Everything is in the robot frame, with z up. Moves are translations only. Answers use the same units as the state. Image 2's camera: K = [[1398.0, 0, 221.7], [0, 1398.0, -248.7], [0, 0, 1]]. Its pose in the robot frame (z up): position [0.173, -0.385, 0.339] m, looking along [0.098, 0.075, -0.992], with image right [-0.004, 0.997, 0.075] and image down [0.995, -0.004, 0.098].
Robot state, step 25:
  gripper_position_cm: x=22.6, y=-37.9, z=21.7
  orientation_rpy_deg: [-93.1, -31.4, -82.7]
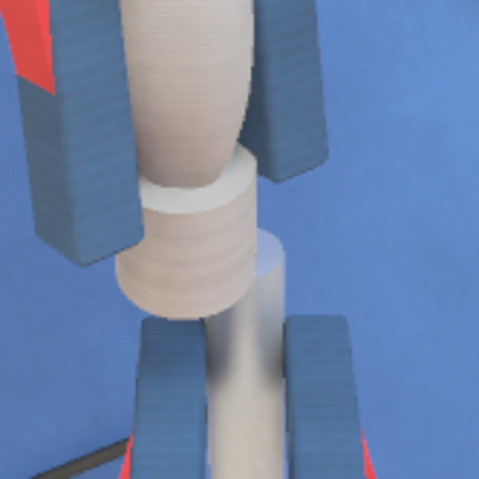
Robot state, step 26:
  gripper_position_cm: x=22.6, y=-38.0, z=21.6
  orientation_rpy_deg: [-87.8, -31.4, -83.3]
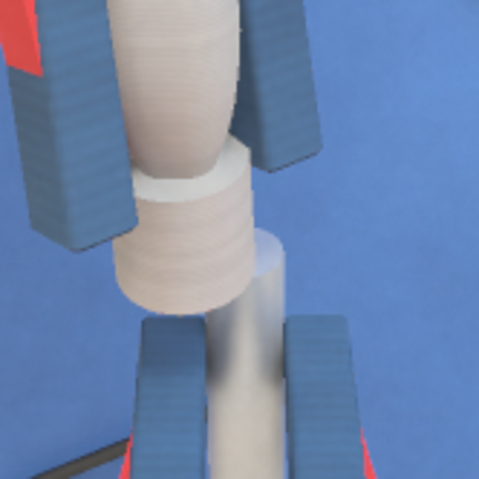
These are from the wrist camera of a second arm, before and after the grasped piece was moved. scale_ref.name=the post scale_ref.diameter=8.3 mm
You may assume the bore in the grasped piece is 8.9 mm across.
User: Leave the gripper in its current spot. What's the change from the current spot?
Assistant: x=0.0, y=0.0, z=0.0
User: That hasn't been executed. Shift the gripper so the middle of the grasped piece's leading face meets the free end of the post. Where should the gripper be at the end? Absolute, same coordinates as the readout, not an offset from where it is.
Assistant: x=23.0, y=-37.3, z=20.4
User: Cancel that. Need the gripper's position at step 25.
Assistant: x=22.6, y=-37.9, z=21.7
